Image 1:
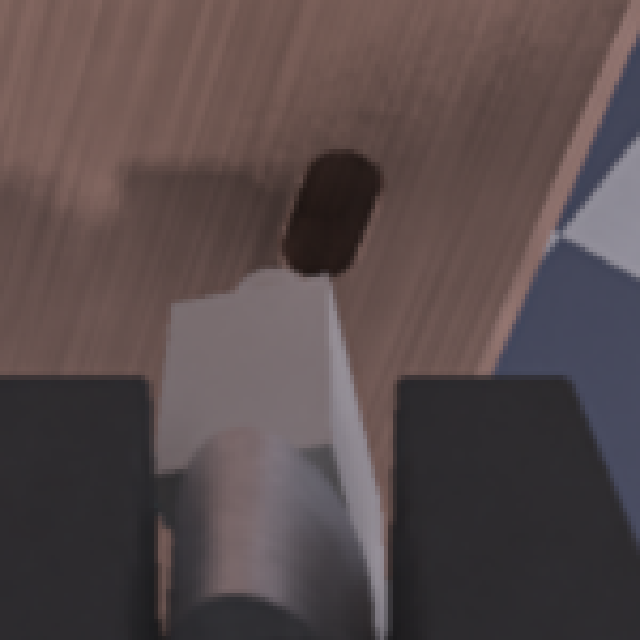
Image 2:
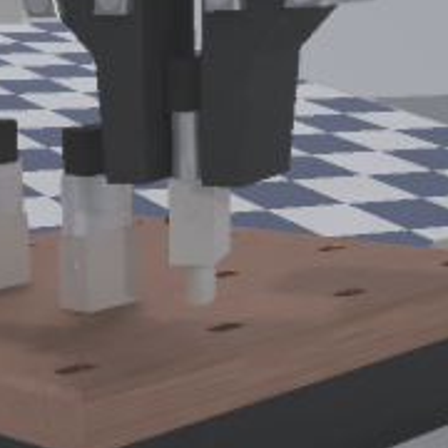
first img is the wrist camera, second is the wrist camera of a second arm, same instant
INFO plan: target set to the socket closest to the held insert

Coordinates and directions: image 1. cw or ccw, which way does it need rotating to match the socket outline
cw

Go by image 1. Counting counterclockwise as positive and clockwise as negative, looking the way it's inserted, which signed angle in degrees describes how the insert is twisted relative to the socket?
29°

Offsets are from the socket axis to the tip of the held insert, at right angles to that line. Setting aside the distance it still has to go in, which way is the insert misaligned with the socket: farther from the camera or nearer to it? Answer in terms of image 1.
Farther

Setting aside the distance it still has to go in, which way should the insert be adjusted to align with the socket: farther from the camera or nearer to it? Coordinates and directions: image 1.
Nearer

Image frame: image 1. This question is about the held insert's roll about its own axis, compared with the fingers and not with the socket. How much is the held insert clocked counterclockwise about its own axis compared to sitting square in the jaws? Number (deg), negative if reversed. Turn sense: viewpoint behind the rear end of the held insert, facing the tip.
12

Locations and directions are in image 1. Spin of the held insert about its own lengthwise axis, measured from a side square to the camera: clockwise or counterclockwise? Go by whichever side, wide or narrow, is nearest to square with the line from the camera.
counterclockwise
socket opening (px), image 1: [330, 218]
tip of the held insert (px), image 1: [280, 328]
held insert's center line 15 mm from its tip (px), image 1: [278, 469]
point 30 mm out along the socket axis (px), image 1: [346, 501]
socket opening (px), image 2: [224, 326]
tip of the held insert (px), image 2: [201, 300]
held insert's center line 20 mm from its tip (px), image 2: [199, 199]
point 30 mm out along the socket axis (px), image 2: [224, 176]
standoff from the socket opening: 6.0 mm
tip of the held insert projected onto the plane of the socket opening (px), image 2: [201, 330]
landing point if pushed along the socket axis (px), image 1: [280, 280]

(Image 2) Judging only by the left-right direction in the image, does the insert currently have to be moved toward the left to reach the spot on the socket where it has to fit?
No

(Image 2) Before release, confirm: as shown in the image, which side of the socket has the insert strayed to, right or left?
Left
